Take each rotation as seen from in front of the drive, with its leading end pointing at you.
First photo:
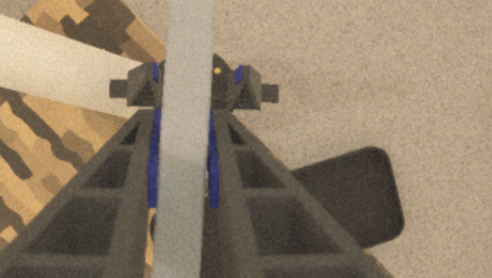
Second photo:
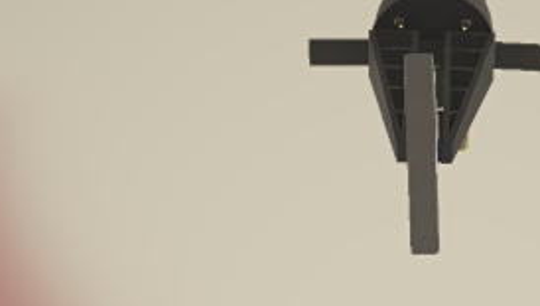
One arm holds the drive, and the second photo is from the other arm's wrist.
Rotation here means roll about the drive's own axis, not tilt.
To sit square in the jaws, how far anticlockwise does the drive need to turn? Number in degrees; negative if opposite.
-4
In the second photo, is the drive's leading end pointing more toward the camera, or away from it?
toward
